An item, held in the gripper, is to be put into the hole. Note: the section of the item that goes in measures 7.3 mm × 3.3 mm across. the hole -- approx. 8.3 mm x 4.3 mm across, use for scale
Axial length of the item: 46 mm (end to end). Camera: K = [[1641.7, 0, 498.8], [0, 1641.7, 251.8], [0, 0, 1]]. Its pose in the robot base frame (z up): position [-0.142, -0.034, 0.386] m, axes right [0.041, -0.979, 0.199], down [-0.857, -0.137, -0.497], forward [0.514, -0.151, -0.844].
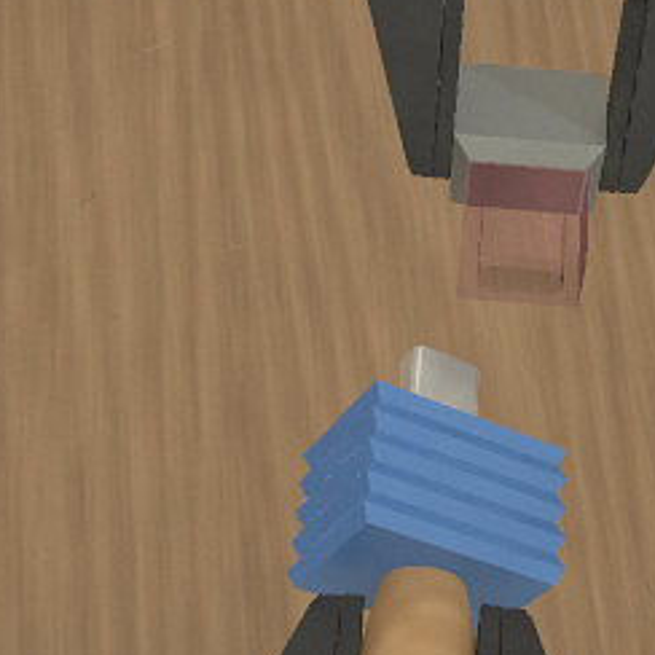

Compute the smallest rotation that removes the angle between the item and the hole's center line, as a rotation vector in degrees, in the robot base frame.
[0, -5, 1]
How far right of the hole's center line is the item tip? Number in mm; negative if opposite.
-7.0
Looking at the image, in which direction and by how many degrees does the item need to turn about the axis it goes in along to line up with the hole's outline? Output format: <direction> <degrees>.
counterclockwise 27
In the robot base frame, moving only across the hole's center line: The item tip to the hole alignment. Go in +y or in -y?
-y
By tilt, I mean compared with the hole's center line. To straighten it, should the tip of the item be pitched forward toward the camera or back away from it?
The tip should be pitched forward toward the camera.
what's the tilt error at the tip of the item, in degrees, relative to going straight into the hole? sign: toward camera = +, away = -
-5°
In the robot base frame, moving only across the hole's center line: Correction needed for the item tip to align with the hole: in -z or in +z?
+z
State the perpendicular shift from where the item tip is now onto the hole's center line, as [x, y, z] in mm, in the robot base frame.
[0.1, -6.5, 3.6]
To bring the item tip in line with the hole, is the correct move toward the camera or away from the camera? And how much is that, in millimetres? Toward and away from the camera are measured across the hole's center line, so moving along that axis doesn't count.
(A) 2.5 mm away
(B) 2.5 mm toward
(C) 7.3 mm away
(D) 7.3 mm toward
B
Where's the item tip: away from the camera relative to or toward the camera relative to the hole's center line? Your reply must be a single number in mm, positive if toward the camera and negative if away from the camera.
-2.5
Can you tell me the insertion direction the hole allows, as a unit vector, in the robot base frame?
[1.00, -0.02, -0.06]
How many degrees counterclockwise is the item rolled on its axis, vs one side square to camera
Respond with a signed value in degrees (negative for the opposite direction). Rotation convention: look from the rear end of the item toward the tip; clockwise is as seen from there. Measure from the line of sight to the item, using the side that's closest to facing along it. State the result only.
-27
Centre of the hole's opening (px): [520, 280]
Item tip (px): [441, 363]
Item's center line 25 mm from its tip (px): [422, 601]
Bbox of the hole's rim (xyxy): [476, 264, 565, 295]
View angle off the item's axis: 54°
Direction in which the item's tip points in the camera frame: [0.04, -0.77, 0.64]
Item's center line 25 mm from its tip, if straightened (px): [421, 612]
